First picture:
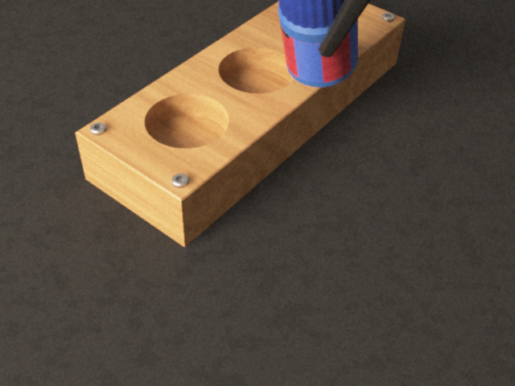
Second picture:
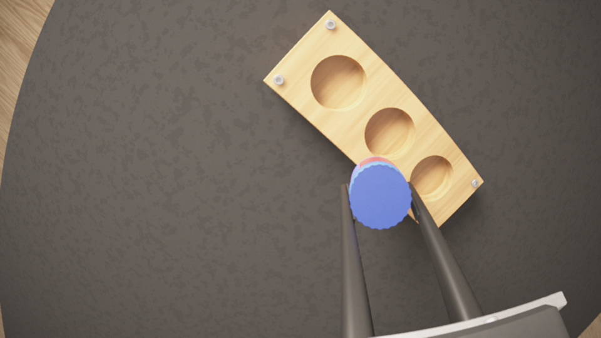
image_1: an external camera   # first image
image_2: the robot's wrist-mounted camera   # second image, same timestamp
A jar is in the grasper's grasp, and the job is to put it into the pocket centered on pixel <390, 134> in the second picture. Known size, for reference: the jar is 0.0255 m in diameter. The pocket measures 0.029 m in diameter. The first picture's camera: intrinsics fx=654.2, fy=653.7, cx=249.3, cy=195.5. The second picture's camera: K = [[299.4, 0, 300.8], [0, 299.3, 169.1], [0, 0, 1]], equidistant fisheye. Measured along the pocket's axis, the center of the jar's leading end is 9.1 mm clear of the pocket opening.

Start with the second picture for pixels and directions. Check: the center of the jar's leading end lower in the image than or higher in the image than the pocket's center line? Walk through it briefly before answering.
Leading end at [375, 180], pocket at [390, 134]
Gap along the axis ≈ 9.1 mm
Pushed straight in, it lands at [371, 174]
Its miss has a component of 40.5 px toward the bottom of the picture
Scale that way ≈ 1.79 px/mm
Offset = 40.5 / 1.79 = 22.6 mm
Answer: Lower

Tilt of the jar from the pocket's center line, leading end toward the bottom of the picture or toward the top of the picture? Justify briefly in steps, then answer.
Leading end at [375, 180]
30 mm back along its center line: [379, 192]
If it were straight, that would be at [392, 205]
The difference has a component of 11.9 px toward the top of the picture
At about 2.16 px/mm, that's 11.9 / 2.16 = 5.5 mm
Its rear end leans asin(5.5 / 30) = 11° that way, so its leading end points toward the bottom of the picture
Answer: Down

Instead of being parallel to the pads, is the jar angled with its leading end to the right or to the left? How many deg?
12° right

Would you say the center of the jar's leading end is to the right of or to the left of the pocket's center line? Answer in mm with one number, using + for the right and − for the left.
-9.0

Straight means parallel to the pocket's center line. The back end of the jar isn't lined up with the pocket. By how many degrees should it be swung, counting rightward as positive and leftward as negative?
+12°

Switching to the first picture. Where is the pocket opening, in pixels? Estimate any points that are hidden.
[256, 69]

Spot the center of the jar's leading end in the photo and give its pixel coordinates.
[322, 62]

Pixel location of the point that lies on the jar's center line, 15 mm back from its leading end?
[319, 33]

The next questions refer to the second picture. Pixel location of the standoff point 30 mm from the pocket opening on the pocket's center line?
[410, 149]

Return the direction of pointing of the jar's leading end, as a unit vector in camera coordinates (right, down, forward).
[0.20, -0.14, 0.97]

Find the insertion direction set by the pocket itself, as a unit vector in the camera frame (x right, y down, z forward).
[-0.02, -0.32, 0.95]

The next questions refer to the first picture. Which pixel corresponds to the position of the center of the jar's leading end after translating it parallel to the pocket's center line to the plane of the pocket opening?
[319, 83]

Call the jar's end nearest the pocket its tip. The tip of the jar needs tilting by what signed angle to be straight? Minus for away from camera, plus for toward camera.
+14°

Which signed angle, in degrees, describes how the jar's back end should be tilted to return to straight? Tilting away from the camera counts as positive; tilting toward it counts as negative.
+14°

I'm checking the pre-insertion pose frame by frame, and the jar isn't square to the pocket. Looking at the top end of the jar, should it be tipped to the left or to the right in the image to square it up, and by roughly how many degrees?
To the right, about 9°

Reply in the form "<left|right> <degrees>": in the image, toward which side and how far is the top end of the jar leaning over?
left 9
